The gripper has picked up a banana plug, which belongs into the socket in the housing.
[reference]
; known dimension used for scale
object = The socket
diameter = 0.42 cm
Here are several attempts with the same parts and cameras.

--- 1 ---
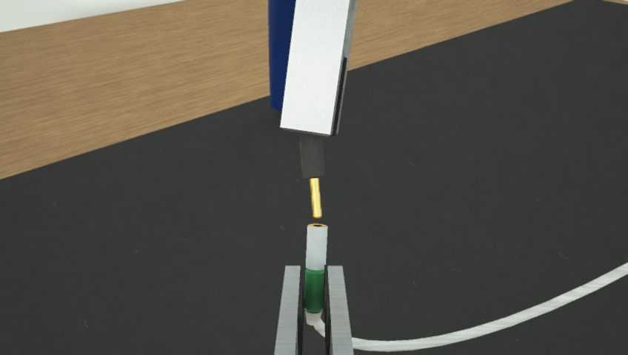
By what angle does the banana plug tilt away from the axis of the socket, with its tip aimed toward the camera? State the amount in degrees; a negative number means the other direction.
6
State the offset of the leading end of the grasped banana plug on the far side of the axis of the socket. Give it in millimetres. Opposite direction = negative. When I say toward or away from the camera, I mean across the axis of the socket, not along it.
-1.8
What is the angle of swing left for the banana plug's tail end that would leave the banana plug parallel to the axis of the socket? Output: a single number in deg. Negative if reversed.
-8
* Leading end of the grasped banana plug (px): (317,217)
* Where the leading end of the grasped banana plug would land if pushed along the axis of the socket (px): (317,226)
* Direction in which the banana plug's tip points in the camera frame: [0.09, 1.00, -0.02]
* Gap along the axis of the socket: 4.0 mm

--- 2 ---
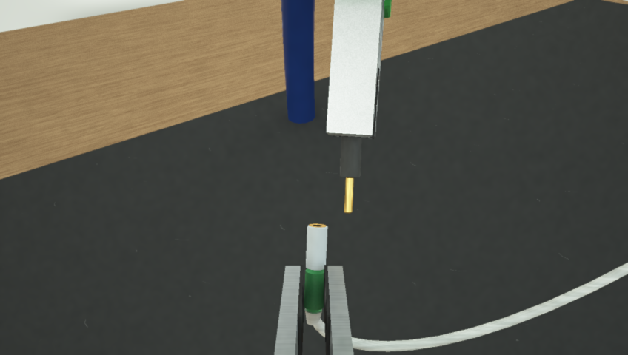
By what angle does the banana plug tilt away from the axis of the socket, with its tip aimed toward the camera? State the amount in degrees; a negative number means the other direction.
3
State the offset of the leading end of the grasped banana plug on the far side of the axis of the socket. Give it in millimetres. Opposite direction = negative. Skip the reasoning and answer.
20.6
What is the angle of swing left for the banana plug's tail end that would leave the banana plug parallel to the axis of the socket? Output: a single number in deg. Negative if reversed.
0
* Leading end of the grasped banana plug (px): (348,213)
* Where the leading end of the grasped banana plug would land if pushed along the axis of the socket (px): (347,219)
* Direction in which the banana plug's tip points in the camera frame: [-0.04, 1.00, 0.03]
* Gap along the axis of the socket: 3.0 mm

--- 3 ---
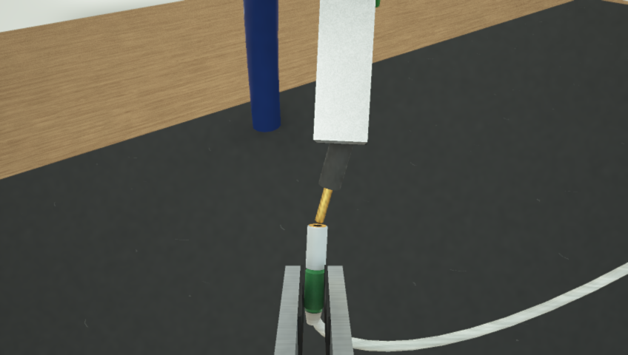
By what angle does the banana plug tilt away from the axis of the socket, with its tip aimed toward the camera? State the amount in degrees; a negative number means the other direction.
-12
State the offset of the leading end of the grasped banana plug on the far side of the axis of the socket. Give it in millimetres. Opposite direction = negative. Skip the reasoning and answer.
4.0
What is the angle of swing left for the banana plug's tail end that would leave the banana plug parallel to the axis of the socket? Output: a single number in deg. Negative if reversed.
12
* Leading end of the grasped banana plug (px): (318,221)
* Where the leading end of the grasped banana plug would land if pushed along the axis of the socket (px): (318,223)
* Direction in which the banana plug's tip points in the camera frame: [-0.25, 0.92, 0.29]
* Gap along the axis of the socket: 0.9 mm

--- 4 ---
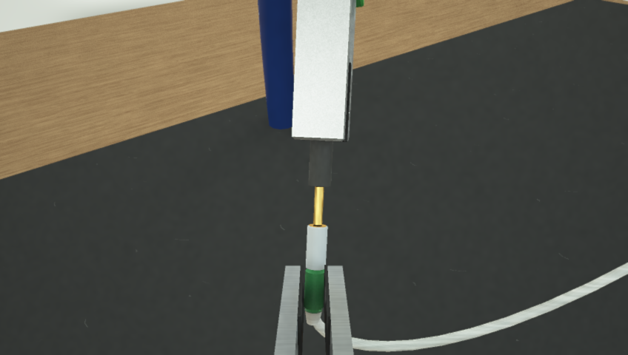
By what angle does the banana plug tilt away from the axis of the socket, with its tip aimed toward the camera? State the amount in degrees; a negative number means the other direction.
0
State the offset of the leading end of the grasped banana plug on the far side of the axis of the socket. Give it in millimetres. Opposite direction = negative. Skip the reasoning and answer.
0.0
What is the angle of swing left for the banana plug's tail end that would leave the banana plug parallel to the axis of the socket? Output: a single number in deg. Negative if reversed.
0
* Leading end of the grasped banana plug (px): (317,225)
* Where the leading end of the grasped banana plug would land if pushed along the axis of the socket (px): (317,225)
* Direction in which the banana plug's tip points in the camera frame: [-0.05, 1.00, 0.08]
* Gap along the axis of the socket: 0.2 mm

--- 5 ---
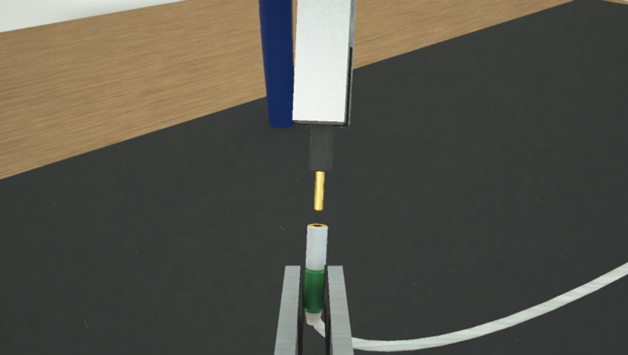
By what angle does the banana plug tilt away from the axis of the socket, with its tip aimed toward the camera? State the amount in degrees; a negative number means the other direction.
0
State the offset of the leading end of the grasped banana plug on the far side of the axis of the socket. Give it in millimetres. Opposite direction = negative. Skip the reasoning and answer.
0.0
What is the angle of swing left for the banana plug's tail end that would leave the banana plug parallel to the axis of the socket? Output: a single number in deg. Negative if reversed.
0
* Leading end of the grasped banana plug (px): (318,210)
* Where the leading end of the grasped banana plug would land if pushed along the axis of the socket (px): (317,225)
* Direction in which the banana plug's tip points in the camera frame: [-0.05, 1.00, 0.08]
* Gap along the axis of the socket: 7.0 mm

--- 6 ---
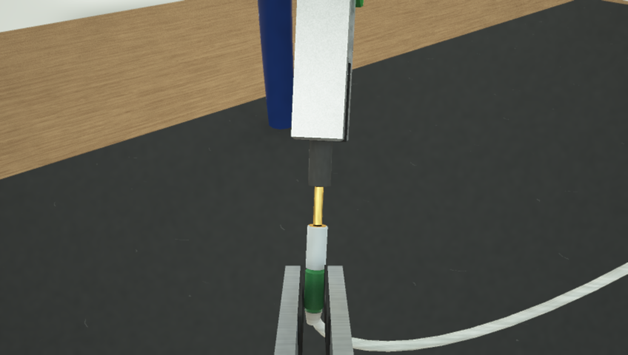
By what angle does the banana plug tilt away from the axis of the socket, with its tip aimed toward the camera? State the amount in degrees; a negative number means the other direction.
0
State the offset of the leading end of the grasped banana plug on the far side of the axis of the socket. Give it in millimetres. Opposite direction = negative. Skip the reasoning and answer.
0.0
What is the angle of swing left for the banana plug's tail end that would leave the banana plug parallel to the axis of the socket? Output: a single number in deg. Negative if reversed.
0
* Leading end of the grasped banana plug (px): (317,225)
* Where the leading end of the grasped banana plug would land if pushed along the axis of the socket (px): (317,225)
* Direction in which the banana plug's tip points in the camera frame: [-0.04, 1.00, 0.08]
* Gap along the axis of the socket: 0.2 mm

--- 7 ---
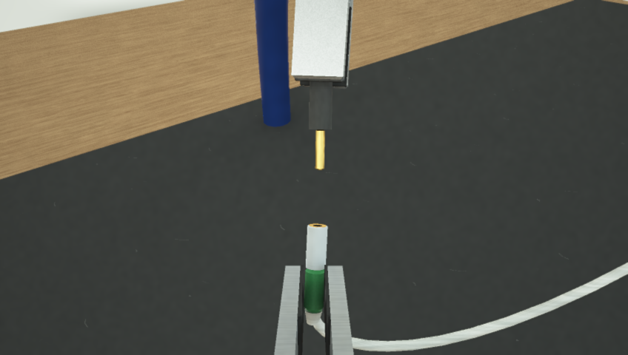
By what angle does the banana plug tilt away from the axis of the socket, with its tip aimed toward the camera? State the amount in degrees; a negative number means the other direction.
-2
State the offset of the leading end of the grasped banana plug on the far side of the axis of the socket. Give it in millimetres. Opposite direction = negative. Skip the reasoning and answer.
2.9
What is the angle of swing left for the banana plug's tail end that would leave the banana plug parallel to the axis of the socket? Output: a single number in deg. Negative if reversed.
-2
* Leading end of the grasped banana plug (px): (319,169)
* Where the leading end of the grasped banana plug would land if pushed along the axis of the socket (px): (317,224)
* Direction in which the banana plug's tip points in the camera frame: [-0.01, 0.99, 0.12]
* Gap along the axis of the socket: 24.9 mm

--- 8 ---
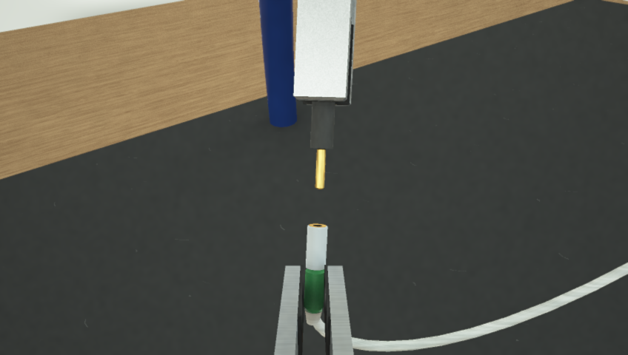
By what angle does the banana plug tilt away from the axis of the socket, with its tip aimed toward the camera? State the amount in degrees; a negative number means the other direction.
0
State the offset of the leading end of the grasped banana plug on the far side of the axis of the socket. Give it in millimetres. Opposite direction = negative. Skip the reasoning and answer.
0.0
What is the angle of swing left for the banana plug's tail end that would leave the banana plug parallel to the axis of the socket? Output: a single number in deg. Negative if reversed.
0
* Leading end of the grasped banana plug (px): (319,188)
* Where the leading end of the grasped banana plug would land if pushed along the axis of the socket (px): (317,225)
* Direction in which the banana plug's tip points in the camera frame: [-0.05, 0.99, 0.09]
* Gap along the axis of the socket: 16.6 mm
